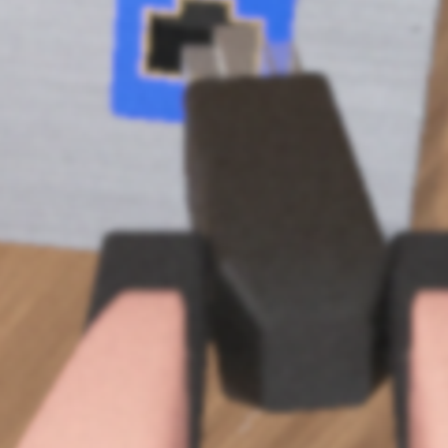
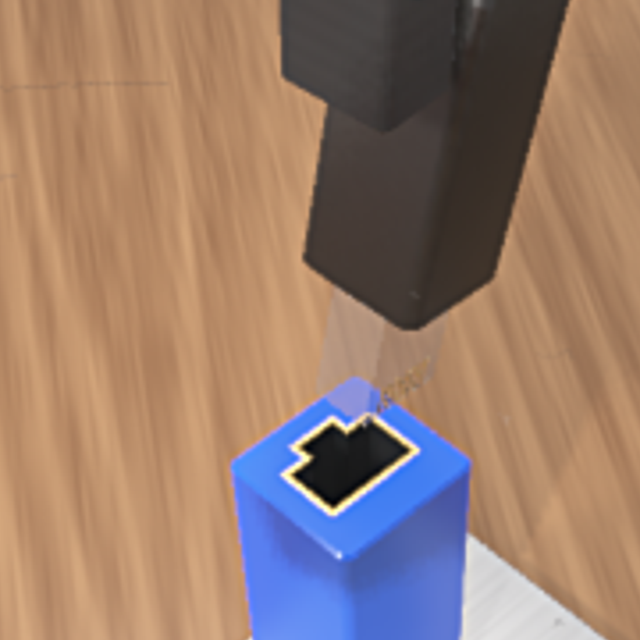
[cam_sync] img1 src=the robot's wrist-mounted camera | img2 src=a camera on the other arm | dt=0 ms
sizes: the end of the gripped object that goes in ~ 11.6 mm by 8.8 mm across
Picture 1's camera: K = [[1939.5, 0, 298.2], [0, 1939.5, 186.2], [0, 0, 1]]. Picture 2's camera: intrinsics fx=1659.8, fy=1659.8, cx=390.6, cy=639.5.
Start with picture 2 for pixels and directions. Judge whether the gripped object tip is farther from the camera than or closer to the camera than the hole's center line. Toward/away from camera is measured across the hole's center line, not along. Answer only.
Farther
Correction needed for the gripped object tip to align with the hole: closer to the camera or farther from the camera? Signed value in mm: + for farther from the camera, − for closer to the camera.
-3.6
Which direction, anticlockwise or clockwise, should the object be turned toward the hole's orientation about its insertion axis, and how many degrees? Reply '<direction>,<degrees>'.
clockwise,5
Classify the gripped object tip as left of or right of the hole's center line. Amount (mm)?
Right, 2.7 mm
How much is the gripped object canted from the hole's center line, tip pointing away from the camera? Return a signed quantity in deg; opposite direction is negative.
-5
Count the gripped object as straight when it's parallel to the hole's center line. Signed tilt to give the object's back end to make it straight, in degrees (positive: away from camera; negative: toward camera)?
-5°
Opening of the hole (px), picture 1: (201, 48)
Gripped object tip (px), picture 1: (238, 72)
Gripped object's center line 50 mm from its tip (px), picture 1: (308, 336)
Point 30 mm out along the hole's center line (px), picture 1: (176, 162)
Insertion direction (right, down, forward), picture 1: [0.03, -0.42, 0.91]
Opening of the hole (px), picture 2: (351, 462)
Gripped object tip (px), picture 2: (374, 385)
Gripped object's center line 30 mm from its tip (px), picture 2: (427, 138)
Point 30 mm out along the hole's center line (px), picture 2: (343, 249)
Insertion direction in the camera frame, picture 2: [0.00, 0.57, 0.82]
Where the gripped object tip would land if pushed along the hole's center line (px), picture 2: (375, 436)
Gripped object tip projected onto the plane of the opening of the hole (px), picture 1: (243, 45)
